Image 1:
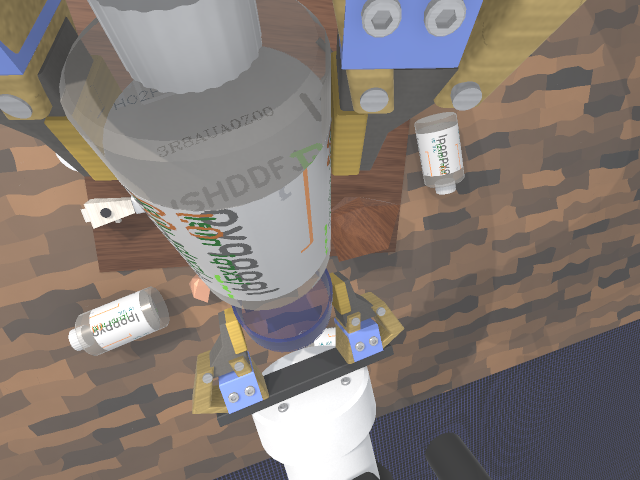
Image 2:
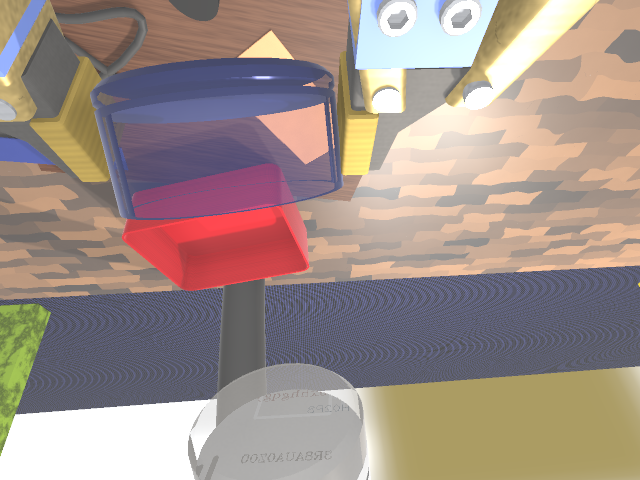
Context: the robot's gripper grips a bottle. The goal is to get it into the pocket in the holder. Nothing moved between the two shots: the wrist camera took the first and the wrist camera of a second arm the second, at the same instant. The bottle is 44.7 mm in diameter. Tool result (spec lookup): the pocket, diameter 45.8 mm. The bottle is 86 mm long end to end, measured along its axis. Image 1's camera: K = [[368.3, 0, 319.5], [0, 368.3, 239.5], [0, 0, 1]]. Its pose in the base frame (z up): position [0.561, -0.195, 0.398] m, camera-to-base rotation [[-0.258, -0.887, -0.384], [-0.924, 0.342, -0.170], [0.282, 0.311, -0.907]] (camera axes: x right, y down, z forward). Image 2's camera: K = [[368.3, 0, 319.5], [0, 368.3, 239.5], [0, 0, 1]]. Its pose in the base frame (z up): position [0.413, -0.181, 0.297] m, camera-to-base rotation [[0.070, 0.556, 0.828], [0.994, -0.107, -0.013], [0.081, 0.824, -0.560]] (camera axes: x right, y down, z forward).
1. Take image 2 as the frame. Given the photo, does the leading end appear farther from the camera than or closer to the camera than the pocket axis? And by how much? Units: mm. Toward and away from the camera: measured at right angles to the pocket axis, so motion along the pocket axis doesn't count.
Closer, 4.7 mm
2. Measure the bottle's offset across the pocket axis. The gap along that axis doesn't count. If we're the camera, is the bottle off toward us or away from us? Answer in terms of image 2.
toward us
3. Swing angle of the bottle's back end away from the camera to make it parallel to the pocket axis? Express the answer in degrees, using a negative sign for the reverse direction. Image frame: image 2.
0
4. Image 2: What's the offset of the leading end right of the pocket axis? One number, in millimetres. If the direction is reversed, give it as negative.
+0.7
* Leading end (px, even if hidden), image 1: [265, 248]
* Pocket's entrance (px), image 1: [281, 290]
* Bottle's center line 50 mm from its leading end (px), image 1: [229, 147]
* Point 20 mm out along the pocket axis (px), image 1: [277, 274]
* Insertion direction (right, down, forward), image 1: [0.01, 0.47, 0.89]
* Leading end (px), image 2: [276, 410]
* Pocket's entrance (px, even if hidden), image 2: [237, 195]
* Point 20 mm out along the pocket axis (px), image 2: [251, 276]
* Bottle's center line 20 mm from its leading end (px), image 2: [287, 471]
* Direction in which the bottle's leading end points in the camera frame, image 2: [-0.12, -0.96, -0.26]
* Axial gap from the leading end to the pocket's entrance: 55.3 mm
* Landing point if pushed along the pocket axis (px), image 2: [241, 197]
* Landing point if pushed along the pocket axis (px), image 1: [281, 300]
